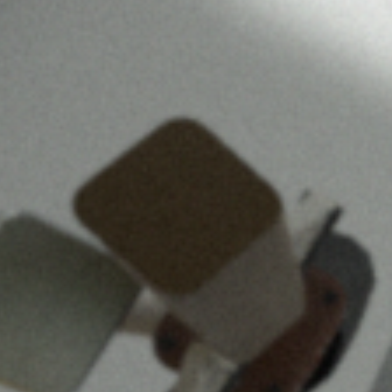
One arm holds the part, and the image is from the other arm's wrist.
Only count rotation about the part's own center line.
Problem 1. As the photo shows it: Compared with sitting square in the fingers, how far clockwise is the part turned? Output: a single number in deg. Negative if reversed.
+16
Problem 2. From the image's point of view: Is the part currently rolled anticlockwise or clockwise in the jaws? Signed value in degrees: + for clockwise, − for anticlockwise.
+16
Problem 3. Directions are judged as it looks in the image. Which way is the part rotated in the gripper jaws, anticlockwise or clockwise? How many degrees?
16° clockwise
